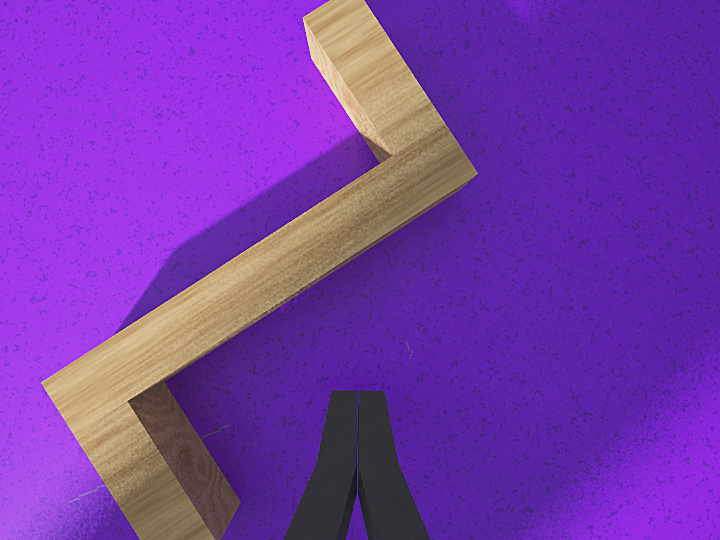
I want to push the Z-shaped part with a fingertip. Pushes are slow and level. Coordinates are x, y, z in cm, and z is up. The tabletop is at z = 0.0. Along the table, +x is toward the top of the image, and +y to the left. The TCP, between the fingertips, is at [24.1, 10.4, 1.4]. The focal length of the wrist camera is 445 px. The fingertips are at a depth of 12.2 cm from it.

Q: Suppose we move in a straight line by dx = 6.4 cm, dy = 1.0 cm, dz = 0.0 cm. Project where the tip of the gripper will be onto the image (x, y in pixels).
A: [323, 174]

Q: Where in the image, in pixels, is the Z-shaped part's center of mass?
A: [269, 277]

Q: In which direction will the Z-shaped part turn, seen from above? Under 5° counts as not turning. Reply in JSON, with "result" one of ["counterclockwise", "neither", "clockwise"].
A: {"result": "counterclockwise"}

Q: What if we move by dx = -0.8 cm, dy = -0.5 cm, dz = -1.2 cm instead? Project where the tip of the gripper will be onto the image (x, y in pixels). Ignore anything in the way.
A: [373, 419]

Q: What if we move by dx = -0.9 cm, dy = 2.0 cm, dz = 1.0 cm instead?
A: [278, 450]

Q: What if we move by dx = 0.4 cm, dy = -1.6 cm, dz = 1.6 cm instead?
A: [426, 408]

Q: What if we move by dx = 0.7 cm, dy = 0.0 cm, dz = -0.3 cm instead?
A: [357, 377]

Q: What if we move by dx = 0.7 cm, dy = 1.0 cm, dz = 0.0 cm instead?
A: [322, 378]
